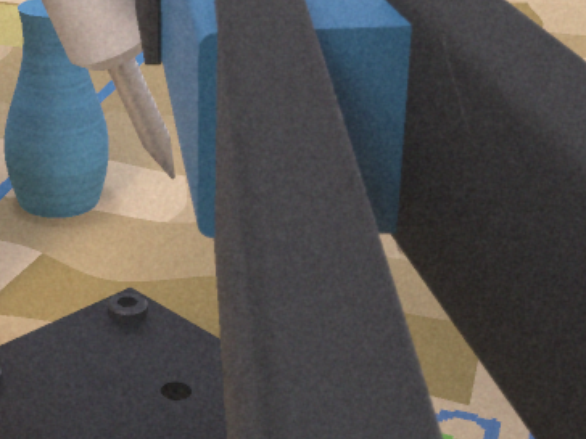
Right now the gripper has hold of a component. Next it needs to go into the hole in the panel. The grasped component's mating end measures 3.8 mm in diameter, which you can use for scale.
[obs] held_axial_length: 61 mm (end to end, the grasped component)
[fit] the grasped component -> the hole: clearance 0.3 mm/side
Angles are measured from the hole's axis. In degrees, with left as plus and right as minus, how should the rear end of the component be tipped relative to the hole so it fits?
-22.0°
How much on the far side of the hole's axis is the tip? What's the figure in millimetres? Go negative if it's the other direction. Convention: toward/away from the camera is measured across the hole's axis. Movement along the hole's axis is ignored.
-2
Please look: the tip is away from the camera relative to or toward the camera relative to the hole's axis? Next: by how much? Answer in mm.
toward, 2 mm
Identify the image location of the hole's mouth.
(176, 391)
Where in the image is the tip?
(173, 178)
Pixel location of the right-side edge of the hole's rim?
(191, 391)
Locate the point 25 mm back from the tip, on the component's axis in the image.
(95, 9)
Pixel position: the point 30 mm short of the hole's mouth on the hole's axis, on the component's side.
(174, 194)
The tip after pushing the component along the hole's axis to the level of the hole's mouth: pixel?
(175, 399)
